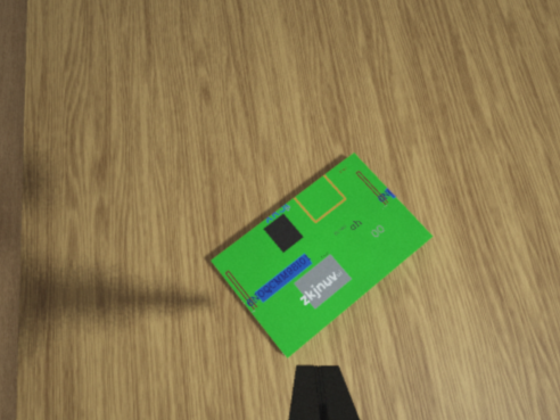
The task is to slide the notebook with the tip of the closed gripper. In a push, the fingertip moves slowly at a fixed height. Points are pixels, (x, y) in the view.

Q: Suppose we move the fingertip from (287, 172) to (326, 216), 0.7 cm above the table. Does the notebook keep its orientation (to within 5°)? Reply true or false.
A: false
